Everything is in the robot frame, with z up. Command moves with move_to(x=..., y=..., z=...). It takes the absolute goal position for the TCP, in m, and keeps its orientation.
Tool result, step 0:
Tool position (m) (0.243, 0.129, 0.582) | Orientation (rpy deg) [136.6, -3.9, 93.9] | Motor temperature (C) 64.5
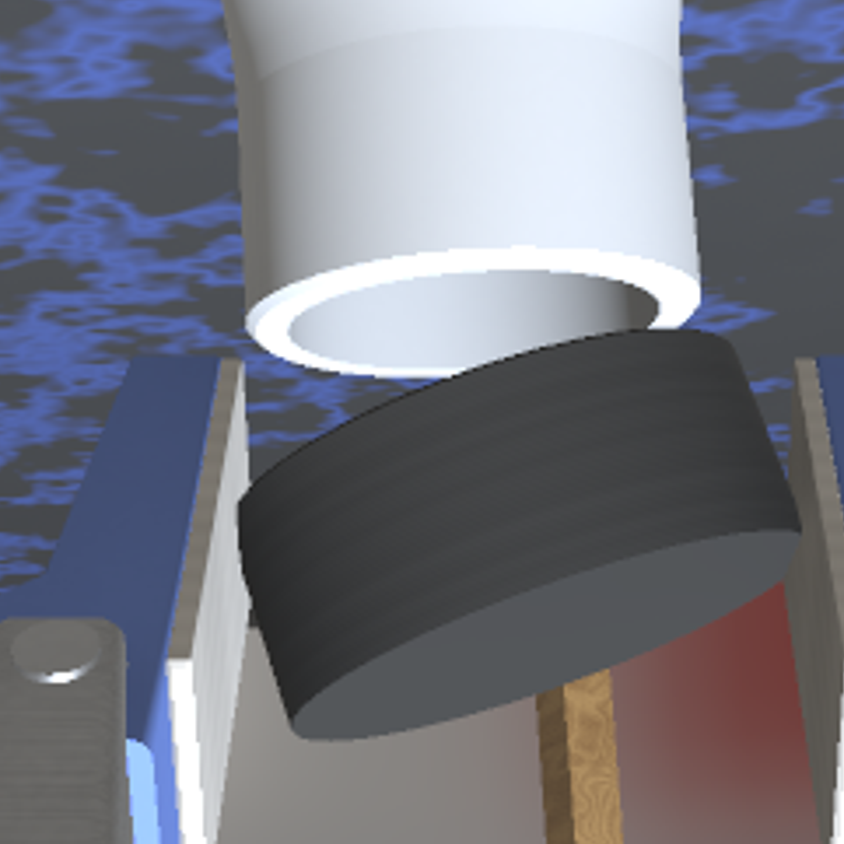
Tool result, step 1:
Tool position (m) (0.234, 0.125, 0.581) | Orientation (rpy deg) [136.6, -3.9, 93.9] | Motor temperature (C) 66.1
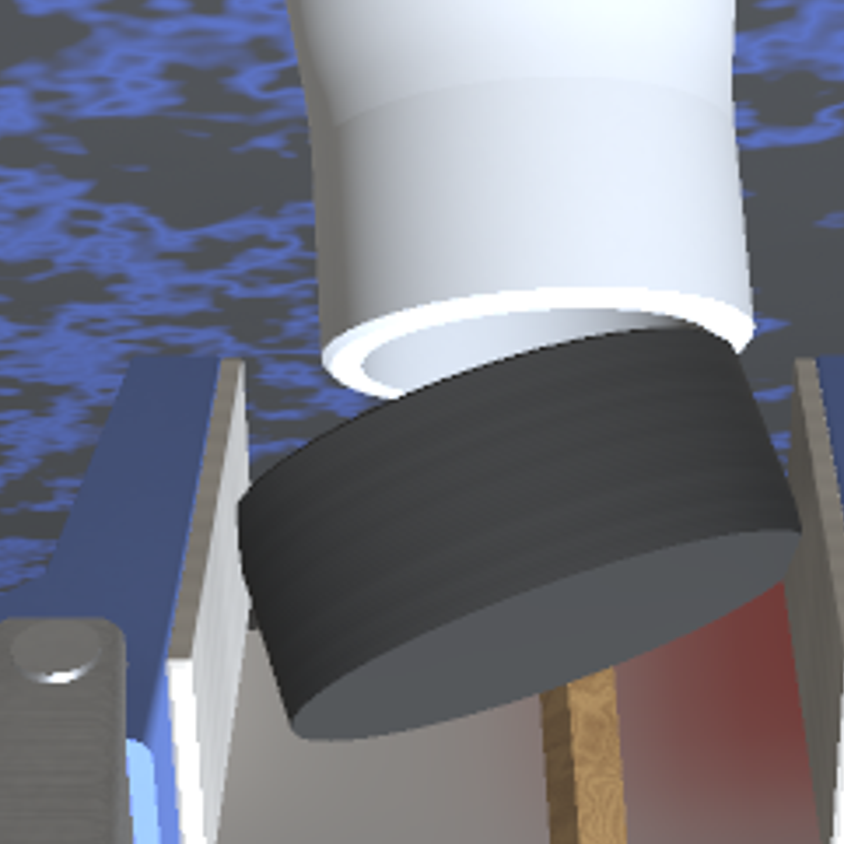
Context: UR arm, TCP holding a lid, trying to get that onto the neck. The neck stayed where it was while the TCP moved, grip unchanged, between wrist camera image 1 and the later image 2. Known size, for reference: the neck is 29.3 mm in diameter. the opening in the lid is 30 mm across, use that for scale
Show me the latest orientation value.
[136.6, -3.9, 93.9]
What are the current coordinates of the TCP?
(0.234, 0.125, 0.581)
